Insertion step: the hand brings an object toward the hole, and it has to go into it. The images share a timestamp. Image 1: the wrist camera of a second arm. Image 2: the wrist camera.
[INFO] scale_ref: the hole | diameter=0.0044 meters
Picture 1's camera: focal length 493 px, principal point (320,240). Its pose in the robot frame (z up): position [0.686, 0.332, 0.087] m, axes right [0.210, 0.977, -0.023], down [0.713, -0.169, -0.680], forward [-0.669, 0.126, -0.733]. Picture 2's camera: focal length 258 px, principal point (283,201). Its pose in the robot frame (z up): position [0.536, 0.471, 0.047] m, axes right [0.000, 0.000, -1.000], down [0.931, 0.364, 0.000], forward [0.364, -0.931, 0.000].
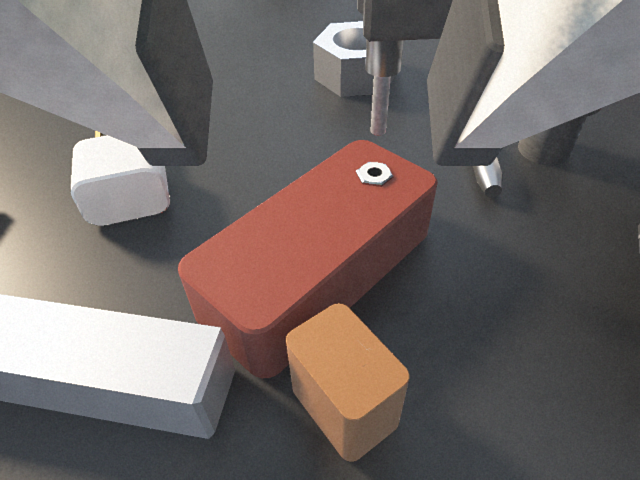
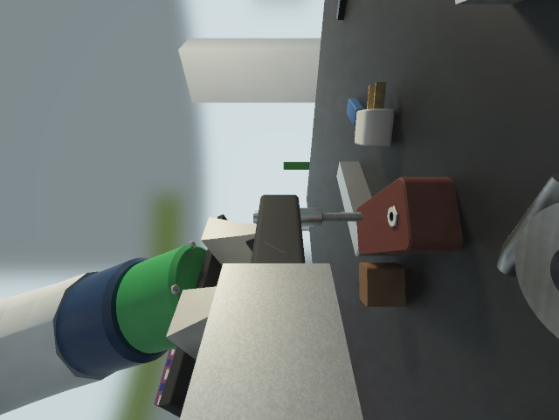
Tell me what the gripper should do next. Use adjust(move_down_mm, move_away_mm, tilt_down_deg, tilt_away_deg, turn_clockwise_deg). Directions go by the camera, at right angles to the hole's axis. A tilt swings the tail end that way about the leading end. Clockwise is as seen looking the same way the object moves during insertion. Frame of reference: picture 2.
adjust(-0.1, 0.0, 0, 0, 0)
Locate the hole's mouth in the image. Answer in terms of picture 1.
(374,172)
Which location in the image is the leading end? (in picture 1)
(378,132)
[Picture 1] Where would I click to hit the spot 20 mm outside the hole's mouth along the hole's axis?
(379,109)
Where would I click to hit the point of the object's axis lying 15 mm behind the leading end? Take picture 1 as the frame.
(382,79)
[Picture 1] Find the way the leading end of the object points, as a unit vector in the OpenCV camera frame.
[0.02, 0.68, 0.74]
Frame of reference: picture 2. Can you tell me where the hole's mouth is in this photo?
(391,216)
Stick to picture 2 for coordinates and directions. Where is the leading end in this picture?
(361,216)
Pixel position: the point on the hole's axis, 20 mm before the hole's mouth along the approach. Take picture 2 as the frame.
(346,216)
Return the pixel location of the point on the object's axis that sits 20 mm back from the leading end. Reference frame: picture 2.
(316,217)
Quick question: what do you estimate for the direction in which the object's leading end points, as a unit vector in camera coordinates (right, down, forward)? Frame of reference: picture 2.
[1.00, 0.00, 0.00]
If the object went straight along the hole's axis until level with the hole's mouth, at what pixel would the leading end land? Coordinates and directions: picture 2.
(391,216)
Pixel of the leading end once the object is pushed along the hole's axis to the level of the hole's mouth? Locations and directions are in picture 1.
(375,172)
